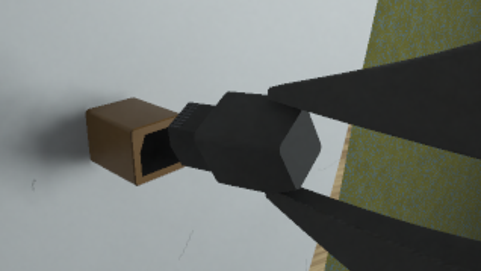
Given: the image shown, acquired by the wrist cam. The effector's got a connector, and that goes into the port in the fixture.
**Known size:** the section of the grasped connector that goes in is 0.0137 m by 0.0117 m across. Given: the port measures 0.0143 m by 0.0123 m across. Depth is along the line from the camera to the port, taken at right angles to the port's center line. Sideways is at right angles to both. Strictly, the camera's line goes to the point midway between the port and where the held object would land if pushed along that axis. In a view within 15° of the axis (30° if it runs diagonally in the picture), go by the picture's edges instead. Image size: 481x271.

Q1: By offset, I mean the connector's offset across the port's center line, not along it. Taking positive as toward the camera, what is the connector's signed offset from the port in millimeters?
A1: +8.3 mm
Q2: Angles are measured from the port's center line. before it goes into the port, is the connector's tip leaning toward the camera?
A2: yes
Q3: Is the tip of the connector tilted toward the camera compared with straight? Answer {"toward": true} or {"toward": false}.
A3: {"toward": true}
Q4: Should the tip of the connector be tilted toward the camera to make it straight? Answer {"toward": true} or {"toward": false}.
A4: {"toward": false}
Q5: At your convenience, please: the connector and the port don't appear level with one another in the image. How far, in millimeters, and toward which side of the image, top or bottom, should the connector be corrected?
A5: Toward the bottom, 7.5 mm
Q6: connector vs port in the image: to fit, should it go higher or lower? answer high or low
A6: low
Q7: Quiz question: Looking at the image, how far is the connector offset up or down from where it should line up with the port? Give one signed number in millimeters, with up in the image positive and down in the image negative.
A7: +7.5 mm
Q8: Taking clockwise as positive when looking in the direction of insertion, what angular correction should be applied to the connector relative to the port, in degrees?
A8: 26°
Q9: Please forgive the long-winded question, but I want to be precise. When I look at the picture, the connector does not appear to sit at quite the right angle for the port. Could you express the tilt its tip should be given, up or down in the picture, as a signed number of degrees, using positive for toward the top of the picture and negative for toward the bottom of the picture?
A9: +8°
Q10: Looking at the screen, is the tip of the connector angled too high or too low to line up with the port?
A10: Too low
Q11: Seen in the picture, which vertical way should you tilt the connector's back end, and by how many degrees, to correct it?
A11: Down, 8°
